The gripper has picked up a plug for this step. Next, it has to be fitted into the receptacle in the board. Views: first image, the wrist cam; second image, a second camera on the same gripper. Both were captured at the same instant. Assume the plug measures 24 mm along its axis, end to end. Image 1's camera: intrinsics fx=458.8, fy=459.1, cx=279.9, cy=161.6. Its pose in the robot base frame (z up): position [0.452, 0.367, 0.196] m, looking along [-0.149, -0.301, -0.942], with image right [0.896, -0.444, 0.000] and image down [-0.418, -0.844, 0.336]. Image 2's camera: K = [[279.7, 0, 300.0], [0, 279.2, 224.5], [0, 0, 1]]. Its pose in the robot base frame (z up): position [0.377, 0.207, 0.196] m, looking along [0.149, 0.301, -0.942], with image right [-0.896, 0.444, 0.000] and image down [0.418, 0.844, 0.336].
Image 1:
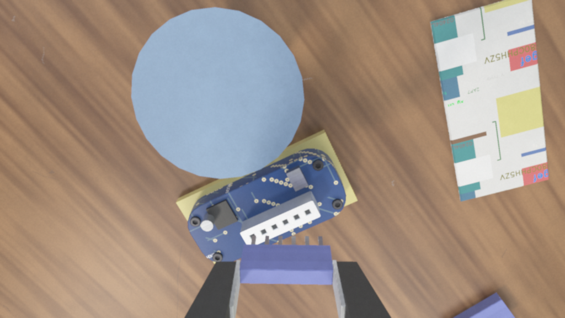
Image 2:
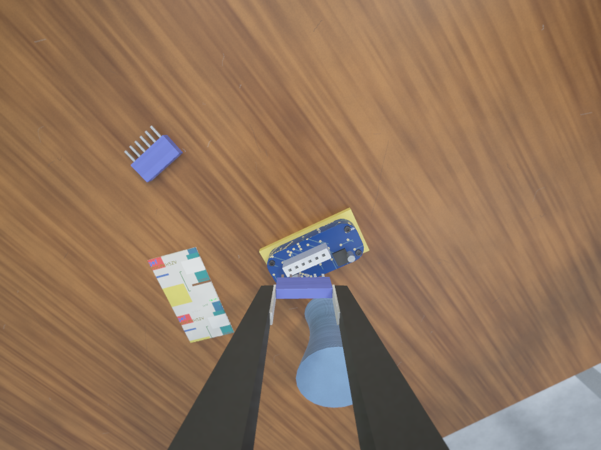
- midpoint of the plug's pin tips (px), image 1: (287, 237)
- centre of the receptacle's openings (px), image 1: (280, 224)
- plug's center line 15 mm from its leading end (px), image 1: (286, 261)
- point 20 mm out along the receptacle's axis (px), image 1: (280, 249)
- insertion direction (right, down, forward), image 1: [0.00, -0.34, 0.94]
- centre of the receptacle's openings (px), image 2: (306, 263)
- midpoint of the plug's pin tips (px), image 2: (302, 275)
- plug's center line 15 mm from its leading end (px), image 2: (303, 286)
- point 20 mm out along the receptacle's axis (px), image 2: (307, 278)
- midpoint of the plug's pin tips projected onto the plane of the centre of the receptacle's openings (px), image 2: (302, 265)
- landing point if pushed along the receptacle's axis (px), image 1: (286, 221)

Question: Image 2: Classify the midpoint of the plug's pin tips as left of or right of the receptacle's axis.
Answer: left

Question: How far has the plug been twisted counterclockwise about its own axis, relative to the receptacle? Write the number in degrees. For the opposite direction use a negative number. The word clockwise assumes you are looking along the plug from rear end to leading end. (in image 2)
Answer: -26

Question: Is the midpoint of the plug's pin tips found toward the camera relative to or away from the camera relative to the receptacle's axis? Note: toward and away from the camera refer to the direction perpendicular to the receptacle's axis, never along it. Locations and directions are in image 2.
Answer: away

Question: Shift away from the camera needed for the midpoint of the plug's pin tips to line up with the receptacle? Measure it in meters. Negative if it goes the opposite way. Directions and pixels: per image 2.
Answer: -0.0014

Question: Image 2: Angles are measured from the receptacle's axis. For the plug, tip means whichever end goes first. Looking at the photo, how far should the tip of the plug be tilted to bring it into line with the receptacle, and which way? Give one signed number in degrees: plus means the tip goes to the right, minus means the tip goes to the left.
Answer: 2°

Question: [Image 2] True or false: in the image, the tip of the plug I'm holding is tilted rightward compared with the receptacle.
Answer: False

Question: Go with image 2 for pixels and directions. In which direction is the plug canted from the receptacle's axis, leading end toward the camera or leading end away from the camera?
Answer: away

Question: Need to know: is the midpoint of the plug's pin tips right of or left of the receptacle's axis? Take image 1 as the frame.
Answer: right
